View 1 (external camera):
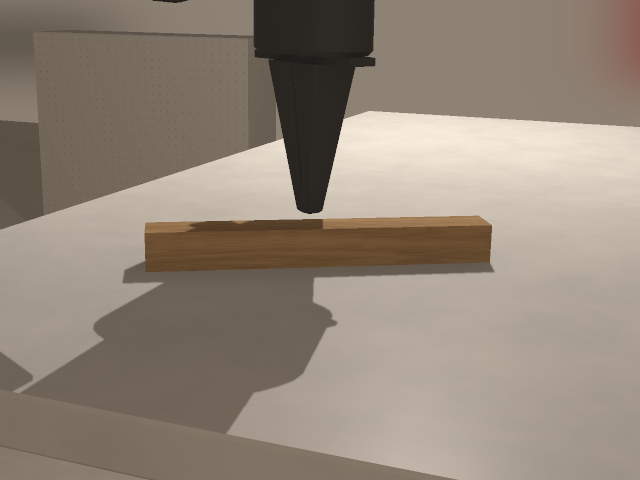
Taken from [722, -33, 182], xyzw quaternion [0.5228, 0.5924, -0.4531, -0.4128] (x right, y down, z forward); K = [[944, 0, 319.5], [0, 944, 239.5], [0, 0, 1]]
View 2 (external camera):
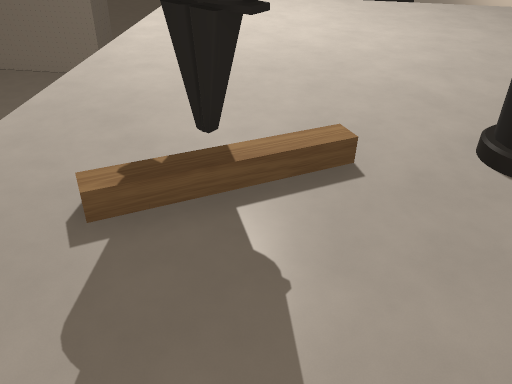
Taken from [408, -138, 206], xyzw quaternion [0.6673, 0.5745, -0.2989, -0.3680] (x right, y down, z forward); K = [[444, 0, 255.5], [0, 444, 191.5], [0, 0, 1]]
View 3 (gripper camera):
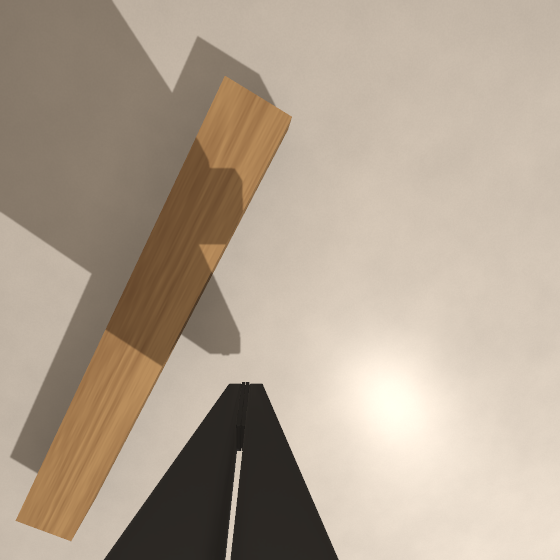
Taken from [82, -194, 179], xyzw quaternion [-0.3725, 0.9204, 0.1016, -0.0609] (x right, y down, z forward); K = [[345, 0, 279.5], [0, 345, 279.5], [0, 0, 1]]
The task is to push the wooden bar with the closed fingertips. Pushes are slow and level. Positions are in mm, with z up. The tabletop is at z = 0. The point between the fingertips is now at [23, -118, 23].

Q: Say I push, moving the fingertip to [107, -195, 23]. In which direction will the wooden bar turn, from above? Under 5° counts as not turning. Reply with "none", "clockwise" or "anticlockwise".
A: anticlockwise

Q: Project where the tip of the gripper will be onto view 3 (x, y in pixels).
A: [225, 152]

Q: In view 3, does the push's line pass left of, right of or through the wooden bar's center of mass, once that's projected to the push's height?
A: Right of it
